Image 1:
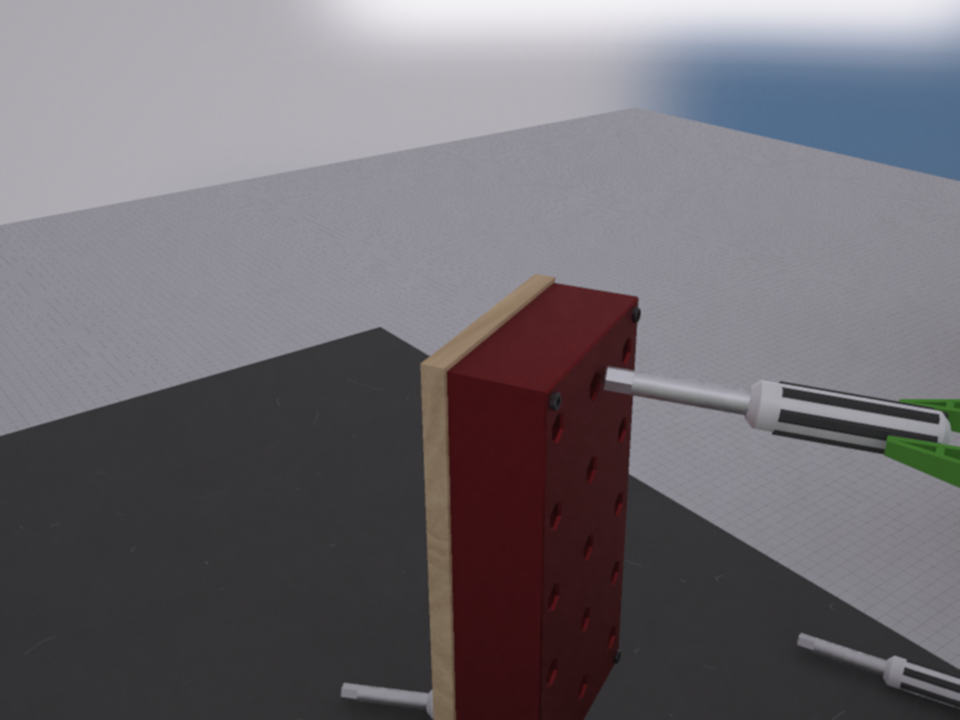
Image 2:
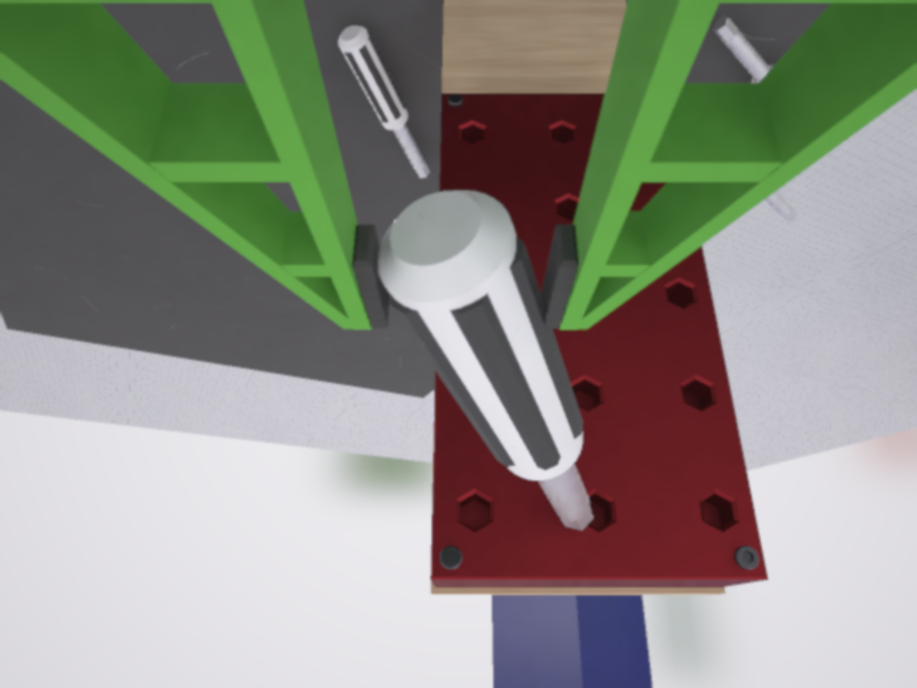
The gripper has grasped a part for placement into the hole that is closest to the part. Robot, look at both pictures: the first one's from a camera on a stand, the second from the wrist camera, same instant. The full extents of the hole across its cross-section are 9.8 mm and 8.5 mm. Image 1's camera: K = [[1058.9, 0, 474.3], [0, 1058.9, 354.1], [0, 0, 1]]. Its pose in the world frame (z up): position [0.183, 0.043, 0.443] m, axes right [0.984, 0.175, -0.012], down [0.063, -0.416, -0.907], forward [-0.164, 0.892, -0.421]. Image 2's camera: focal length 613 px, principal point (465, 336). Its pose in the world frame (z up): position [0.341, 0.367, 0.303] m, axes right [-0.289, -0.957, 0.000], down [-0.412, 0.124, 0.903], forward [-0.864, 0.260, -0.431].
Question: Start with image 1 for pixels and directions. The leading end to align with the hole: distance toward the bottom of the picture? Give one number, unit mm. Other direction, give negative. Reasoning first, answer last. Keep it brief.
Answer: Leading end at (604, 377), hole at (594, 386)
Gap along the axis ≈ 1.4 mm
Pushed straight in, it lands at (600, 376)
Its miss has a component of 11.0 px toward the top of the picture
Scale that way ≈ 2.79 px/mm
Offset = 11.0 / 2.79 = 3.9 mm
So: 3.9
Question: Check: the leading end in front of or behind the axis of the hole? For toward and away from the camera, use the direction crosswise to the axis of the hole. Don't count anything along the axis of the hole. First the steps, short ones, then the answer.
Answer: Image 1: leading end at (604, 377), hole at (594, 386)
Image 2: leading end at (577, 514), hole at (597, 510)
Let g be the gap along the axis, d the offset away from image 1's camera, and s the offset downward in image 1
s ≈ -4.0 mm
In image 1 it looks 2.7 mm out along the axis: 0.95 g + 0.31 d = 2.7
In image 2 it looks -2.6 mm across the axis (down is positive): -0.92 d - 0.39 s = -2.6
Solving: g = 1.4 mm, d = 4.5 mm
So: behind
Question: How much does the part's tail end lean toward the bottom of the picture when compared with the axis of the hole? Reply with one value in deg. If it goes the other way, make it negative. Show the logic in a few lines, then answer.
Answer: Leading end at (604, 377)
50 mm back along its center line: (744, 402)
If it were straight, that would be at (742, 405)
The difference has a component of 3.8 px toward the top of the picture
At about 2.87 px/mm, that's 3.8 / 2.87 = 1.3 mm
Its tail end leans asin(1.3 / 50) = 1° that way, so its leading end points toward the bottom of the picture
So: -1
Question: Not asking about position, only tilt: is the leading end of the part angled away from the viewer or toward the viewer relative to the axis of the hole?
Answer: toward
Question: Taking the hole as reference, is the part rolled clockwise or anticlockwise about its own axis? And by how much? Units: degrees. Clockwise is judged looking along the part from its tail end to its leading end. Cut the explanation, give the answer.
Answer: anticlockwise, 12 deg
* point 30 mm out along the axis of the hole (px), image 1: (676, 403)
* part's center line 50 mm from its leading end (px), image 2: (543, 446)
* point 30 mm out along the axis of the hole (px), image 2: (621, 487)
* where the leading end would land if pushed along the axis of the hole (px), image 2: (576, 515)
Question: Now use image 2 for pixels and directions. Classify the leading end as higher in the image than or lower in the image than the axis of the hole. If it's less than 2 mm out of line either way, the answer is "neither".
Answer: neither
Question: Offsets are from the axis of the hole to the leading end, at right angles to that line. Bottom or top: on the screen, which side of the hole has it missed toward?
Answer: bottom
